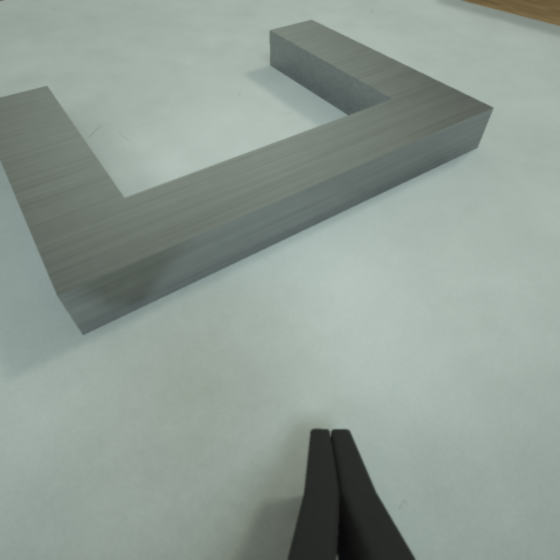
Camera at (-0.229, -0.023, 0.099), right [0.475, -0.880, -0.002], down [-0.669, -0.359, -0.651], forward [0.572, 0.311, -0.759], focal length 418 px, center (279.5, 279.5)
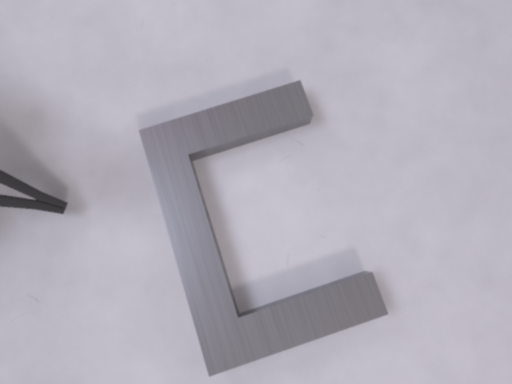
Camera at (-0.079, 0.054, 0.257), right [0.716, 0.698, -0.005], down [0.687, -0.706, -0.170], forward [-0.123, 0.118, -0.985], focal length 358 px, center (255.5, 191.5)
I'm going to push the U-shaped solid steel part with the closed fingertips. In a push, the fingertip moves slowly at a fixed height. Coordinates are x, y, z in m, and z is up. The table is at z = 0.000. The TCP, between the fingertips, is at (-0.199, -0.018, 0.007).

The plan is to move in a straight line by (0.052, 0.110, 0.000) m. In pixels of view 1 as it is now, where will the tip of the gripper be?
(111, 181)

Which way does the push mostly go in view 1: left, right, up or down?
up

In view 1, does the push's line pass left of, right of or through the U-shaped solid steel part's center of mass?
Left of it

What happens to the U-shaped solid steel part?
It slides, and turns clockwise by about 25° (seen from above).

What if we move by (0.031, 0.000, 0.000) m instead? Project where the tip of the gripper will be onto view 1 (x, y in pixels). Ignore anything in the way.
(378, 351)

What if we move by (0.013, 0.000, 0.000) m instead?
(352, 408)
